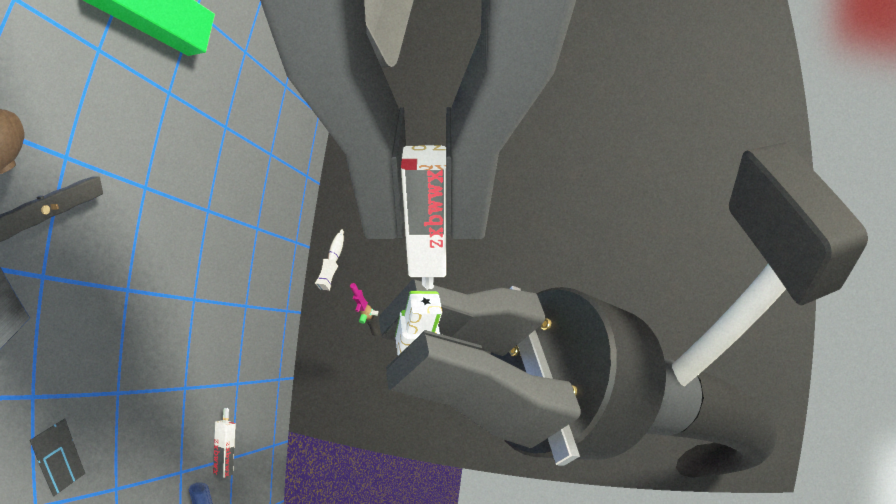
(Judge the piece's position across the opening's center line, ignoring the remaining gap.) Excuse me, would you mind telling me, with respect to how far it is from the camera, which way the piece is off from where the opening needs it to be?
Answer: Too far from the camera

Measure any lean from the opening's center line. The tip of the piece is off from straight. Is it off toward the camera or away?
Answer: away

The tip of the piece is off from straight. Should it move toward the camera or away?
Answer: toward

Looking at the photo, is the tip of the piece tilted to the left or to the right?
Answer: To the right.

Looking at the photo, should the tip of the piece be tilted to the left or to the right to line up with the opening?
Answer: To the left.

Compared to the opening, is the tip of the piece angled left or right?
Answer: Right.
